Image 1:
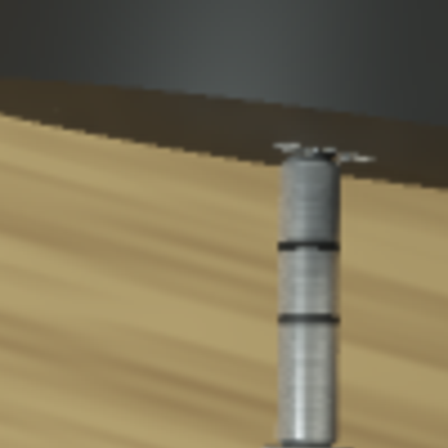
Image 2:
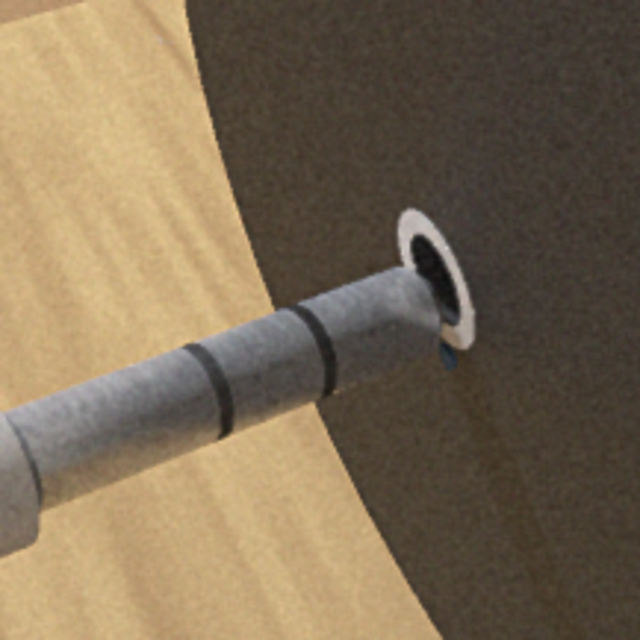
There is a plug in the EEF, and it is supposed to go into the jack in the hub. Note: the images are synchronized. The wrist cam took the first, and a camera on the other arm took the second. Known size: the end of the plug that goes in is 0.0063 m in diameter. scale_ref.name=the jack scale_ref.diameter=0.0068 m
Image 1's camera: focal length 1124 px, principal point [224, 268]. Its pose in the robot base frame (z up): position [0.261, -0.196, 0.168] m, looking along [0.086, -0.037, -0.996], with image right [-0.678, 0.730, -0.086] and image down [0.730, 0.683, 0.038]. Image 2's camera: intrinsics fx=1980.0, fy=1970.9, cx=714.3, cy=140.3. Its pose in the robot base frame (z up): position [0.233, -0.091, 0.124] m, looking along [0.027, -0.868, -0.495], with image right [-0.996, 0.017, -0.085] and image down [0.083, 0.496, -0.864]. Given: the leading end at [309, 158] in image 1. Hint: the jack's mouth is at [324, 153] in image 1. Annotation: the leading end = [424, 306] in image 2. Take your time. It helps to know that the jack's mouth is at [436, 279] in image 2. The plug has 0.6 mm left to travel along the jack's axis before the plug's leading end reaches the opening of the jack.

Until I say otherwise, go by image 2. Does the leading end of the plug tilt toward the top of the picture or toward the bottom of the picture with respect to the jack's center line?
Down
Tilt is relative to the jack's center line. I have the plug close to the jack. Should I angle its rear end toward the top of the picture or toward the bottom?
Bottom
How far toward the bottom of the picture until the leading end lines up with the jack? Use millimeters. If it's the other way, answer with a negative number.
-1.3
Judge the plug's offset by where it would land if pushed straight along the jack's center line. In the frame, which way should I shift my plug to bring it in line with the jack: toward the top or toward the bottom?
top
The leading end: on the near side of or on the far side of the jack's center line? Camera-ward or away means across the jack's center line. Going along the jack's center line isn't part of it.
Far side
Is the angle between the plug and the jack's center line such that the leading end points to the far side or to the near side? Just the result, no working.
Far side
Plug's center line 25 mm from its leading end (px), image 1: [307, 399]
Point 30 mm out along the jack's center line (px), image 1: [281, 441]
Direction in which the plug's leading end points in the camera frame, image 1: [0.02, -0.99, 0.11]
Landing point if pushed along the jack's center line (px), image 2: [431, 303]
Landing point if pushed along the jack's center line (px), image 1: [310, 152]
